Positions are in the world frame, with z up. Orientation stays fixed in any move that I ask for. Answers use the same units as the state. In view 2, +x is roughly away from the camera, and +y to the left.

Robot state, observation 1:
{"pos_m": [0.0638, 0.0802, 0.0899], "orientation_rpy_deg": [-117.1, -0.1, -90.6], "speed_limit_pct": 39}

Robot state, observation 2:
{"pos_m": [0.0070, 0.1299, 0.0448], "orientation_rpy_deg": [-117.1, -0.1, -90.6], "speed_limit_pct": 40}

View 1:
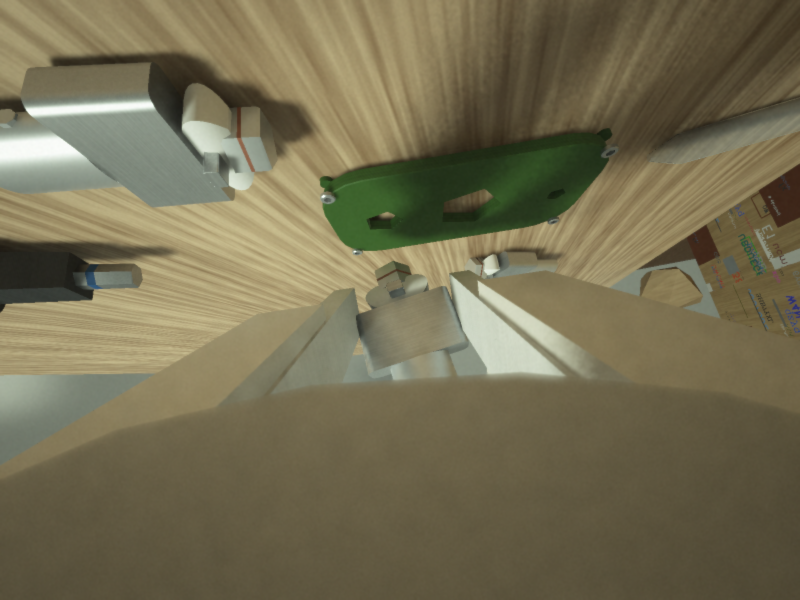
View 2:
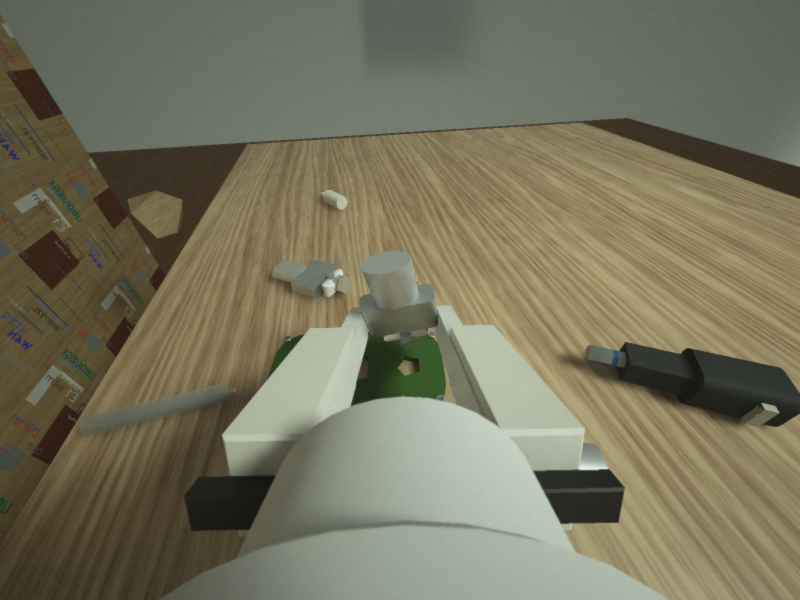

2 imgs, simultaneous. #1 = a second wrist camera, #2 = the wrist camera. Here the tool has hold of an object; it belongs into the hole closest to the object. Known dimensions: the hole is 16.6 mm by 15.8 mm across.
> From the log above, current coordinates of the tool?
[0.0070, 0.1299, 0.0448]
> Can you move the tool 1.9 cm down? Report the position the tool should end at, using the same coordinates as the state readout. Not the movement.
[0.0070, 0.1299, 0.0258]
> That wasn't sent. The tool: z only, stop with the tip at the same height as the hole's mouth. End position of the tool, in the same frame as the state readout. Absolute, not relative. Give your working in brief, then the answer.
Now at [0.0070, 0.1299, 0.0448]
Move by [0.0000, 0.0000, -0.0230]
x: 0.0070 + 0.0000 = 0.0070
y: 0.1299 + 0.0000 = 0.1299
z: 0.0448 - 0.0230 = 0.0218
Answer: [0.0070, 0.1299, 0.0218]
